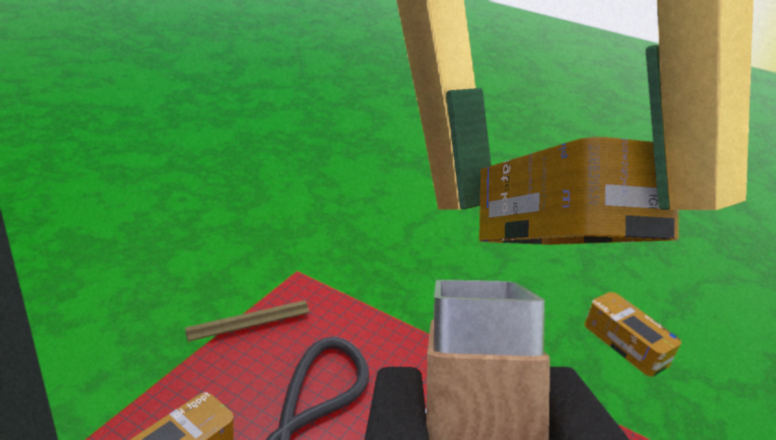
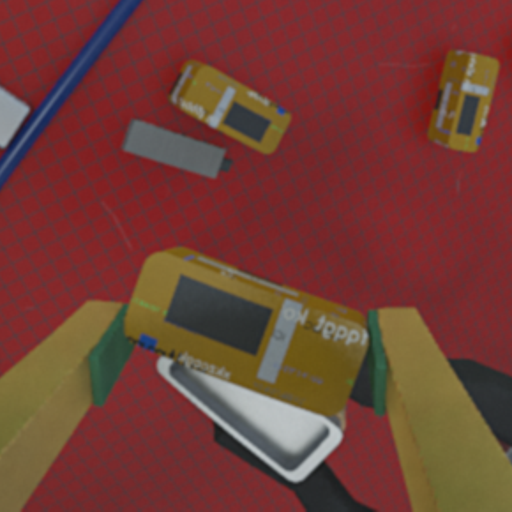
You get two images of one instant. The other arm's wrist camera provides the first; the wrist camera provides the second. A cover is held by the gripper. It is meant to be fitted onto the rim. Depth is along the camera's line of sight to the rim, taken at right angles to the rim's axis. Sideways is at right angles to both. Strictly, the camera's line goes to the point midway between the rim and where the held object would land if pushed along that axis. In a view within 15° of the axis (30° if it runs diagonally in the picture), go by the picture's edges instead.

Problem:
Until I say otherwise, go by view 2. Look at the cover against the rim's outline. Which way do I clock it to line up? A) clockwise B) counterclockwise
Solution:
A
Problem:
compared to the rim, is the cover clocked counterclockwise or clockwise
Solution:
counterclockwise
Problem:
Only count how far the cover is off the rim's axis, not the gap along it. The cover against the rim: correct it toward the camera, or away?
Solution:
away
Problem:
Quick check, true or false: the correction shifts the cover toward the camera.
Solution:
False
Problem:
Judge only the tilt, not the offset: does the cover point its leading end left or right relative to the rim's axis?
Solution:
right
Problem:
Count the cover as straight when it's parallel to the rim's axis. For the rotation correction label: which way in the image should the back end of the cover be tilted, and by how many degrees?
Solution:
Right, 2°
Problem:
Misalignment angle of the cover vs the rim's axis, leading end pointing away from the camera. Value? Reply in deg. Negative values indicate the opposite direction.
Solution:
1
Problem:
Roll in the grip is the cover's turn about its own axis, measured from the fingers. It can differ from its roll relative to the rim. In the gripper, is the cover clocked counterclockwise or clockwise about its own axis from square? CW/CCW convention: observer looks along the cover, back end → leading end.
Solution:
clockwise
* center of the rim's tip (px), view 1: (481, 288)
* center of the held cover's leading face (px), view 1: (565, 241)
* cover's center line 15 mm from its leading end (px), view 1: (566, 175)
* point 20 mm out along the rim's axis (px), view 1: (482, 192)
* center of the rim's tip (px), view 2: (248, 402)
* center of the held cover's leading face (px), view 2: (254, 322)
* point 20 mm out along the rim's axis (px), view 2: (238, 427)
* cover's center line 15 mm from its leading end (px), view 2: (245, 333)
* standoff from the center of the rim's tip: 10.1 mm
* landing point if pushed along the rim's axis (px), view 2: (259, 315)
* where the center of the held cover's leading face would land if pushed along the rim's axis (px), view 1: (564, 286)
